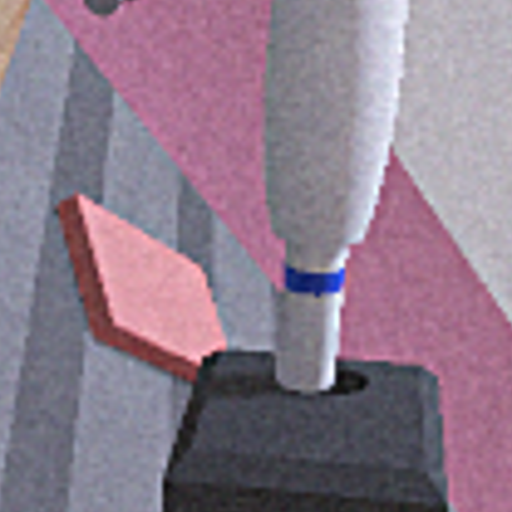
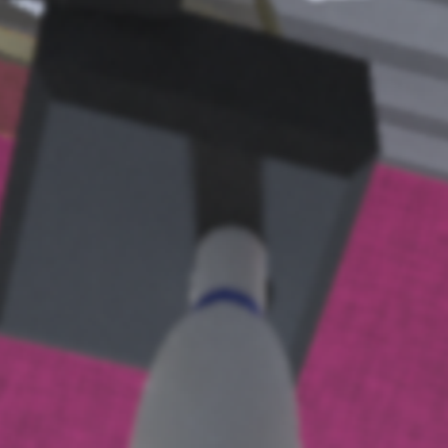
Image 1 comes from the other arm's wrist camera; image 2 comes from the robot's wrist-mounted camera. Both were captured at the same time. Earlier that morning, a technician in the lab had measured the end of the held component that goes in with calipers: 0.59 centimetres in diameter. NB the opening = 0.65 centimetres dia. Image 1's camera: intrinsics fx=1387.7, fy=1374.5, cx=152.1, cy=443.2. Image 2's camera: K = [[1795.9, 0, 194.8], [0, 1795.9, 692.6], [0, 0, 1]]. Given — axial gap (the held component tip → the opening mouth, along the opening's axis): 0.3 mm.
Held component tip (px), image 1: (303, 379)
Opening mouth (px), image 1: (335, 380)
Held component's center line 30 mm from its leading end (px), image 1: (330, 87)
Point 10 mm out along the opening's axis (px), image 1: (344, 288)
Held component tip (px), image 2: (231, 258)
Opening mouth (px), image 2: (233, 293)
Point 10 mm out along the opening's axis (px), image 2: (233, 353)
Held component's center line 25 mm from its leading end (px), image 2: (218, 419)
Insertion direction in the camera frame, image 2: [0.02, -0.66, 0.75]
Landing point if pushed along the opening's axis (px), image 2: (231, 257)
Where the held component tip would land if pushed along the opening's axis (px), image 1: (303, 382)

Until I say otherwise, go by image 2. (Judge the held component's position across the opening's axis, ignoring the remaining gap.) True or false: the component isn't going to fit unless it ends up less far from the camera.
False

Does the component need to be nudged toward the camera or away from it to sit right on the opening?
Away from it

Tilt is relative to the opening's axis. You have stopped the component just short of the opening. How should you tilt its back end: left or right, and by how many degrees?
Right, 2.1°

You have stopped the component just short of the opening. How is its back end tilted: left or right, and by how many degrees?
Left, 2.1°

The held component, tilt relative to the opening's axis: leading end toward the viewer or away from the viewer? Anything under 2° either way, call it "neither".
neither

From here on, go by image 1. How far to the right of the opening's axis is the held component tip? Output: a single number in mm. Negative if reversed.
-3
